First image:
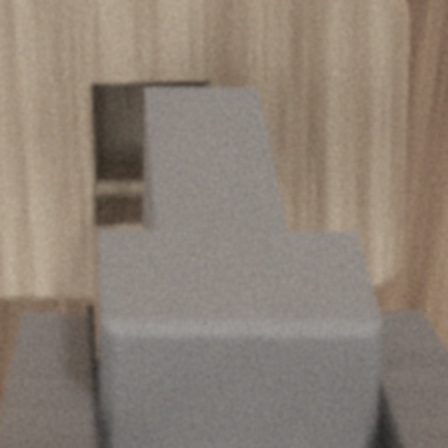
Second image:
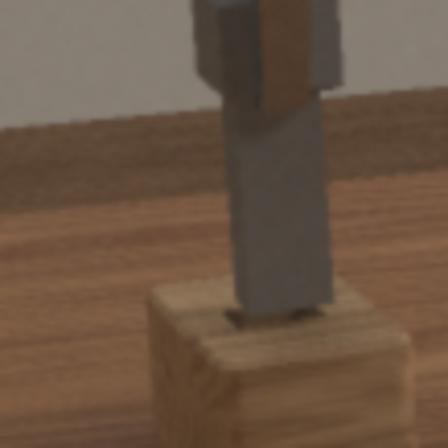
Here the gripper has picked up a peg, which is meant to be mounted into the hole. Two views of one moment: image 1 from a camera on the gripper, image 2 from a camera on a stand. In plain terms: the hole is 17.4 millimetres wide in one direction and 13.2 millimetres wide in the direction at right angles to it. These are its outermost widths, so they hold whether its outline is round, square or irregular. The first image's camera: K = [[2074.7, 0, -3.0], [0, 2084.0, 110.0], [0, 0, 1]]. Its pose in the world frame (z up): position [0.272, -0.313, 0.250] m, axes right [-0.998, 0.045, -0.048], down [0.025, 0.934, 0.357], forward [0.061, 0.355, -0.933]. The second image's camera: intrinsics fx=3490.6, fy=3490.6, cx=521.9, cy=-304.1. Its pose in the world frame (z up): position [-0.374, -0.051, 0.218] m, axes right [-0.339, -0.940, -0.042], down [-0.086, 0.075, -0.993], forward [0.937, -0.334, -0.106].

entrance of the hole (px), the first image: (150, 155)
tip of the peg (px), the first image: (199, 157)
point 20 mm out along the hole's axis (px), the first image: (154, 227)
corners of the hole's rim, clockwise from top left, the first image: (91, 85), (207, 82), (208, 223), (95, 226)
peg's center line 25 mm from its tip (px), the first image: (212, 255)
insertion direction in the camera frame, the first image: [0.05, -0.36, 0.93]
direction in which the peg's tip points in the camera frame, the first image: [0.04, -0.38, 0.93]
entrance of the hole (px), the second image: (272, 313)
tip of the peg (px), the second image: (284, 300)
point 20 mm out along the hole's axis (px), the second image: (267, 212)
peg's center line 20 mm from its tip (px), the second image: (277, 200)
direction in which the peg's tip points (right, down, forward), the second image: [0.06, 0.99, 0.12]
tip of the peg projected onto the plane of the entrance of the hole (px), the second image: (285, 319)
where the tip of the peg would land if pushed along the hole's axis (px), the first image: (198, 144)
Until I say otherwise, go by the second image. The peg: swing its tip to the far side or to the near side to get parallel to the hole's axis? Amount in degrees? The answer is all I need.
1 degree to the near side
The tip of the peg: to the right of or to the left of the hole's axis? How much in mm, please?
2.6 mm right
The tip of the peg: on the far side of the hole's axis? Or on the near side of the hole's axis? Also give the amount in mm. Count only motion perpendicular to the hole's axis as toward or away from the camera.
4.9 mm to the near side
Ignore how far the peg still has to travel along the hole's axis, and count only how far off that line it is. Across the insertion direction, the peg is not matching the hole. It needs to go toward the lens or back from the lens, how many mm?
Back from the lens, 4.9 mm.
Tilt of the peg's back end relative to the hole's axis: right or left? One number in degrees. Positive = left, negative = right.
1
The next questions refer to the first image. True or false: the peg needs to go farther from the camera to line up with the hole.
True
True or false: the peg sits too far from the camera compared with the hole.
False
